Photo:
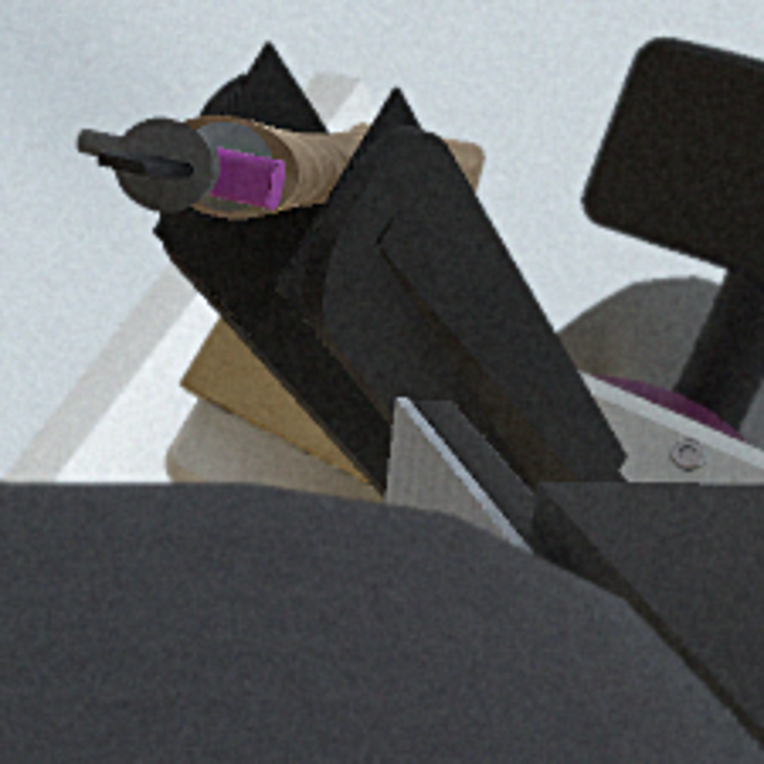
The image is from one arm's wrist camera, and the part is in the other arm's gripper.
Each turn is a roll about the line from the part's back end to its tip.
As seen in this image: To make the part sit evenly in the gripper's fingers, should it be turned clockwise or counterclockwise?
clockwise

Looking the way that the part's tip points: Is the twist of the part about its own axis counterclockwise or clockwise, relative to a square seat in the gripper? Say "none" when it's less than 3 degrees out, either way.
clockwise

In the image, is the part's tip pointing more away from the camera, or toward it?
toward

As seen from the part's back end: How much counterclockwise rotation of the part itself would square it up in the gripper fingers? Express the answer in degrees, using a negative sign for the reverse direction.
+9
